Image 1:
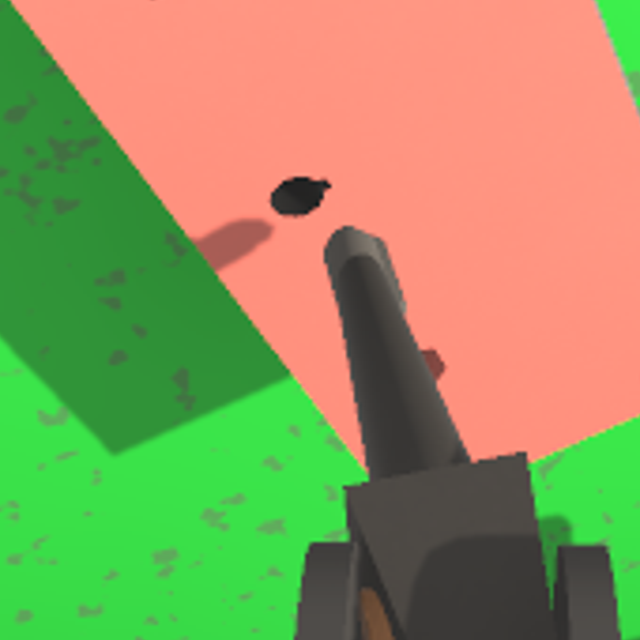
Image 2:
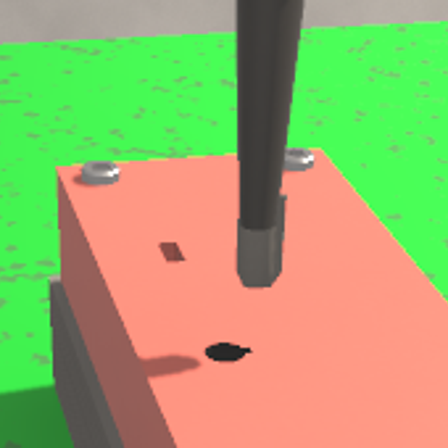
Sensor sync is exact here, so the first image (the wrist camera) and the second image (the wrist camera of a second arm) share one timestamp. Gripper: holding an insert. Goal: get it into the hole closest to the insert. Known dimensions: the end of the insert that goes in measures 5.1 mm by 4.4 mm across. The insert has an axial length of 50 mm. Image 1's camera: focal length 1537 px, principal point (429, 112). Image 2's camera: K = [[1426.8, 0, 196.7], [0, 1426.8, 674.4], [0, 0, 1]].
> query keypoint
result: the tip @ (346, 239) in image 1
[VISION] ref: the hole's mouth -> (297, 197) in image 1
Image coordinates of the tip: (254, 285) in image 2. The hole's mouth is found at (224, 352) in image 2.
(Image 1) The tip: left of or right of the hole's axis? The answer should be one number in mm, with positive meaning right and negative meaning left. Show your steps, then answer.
Tip at (346, 239), hole at (297, 197)
Gap along the axis ≈ 7.6 mm
Pushed straight in, it lands at (329, 178)
Its miss has a component of 35.7 px right
Scale that way ≈ 11.71 px/mm
Offset = 35.7 / 11.71 = 3.0 mm
Answer: 3.0

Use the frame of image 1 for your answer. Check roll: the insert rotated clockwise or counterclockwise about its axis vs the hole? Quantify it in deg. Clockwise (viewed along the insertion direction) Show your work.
Across its tip, its midline runs from (327, 242) to (365, 236)
Matched to the hole, that would run from (328, 248) to (363, 231)
So it's rolled about 21° clockwise
Answer: Clockwise, 21 deg

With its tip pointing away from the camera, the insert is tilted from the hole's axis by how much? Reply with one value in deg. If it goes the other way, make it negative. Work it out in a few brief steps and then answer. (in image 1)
If it were straight, the insert would be seen about 46° from end-on
It's seen about 37° from end-on
Its back end leans 46 - 37 = 9° toward the camera, so its tip points away from the camera
Answer: 9
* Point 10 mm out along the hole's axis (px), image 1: (317, 280)
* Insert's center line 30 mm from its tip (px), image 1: (427, 504)
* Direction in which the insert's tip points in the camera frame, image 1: [-0.22, -0.51, 0.83]
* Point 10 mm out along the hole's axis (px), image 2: (227, 269)
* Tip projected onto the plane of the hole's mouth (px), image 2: (251, 347)

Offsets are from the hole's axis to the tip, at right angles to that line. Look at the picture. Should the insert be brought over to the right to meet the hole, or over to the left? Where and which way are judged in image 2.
left

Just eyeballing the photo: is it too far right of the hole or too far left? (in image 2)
It's too far right.
